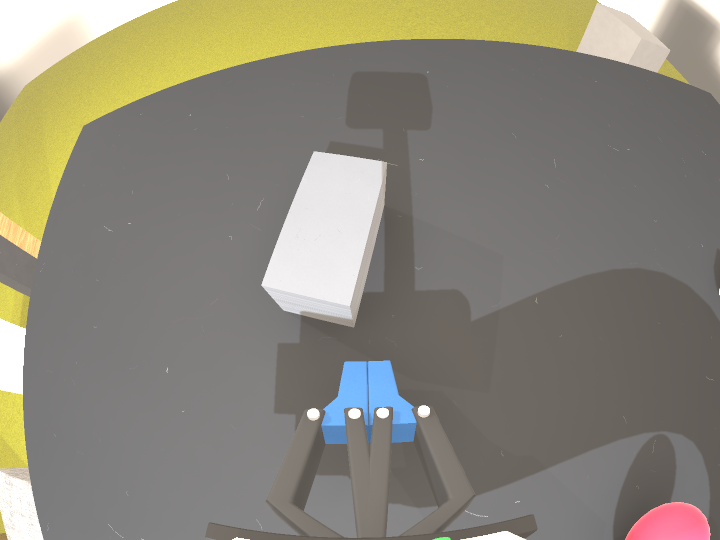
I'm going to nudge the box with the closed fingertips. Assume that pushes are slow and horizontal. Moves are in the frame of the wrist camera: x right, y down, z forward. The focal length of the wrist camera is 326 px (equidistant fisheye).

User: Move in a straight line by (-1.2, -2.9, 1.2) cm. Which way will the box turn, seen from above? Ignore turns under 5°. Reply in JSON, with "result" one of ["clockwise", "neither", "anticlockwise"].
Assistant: {"result": "neither"}
